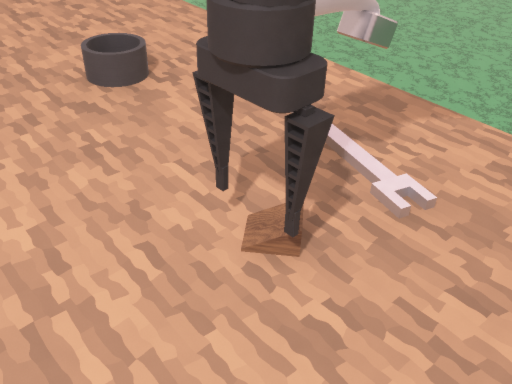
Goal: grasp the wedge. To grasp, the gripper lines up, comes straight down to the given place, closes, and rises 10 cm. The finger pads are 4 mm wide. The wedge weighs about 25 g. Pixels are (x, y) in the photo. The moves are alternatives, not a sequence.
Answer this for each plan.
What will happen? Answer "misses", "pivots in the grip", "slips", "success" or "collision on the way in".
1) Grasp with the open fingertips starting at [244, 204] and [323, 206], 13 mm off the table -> misses
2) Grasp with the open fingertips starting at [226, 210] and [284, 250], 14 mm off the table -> slips
